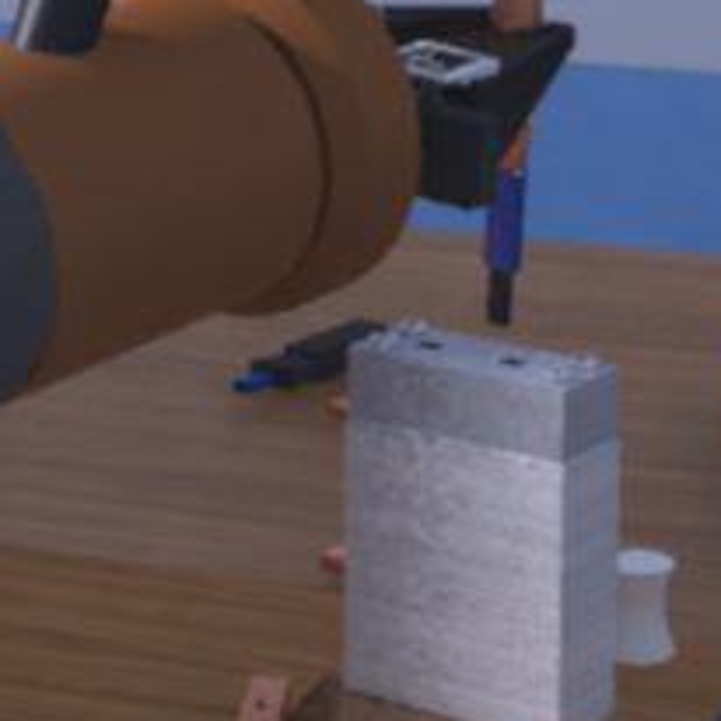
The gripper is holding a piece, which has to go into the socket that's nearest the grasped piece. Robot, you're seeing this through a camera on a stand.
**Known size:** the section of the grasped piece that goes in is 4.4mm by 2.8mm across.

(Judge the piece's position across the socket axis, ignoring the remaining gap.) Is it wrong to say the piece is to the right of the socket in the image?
Yes

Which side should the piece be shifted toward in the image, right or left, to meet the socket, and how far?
Right, 3.1 mm

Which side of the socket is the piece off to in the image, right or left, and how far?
Left, 3.1 mm

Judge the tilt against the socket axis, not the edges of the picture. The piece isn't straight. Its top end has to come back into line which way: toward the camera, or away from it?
away

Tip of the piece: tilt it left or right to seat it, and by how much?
Right by 3°

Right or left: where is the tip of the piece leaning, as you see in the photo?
left
